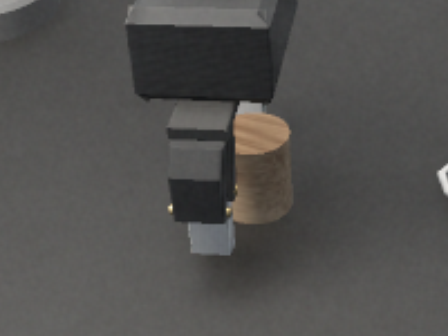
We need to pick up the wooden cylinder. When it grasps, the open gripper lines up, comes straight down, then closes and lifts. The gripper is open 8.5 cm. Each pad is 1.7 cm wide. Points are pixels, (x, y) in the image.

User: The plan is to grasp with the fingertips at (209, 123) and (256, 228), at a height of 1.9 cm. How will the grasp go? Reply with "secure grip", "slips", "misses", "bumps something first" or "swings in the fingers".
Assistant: secure grip
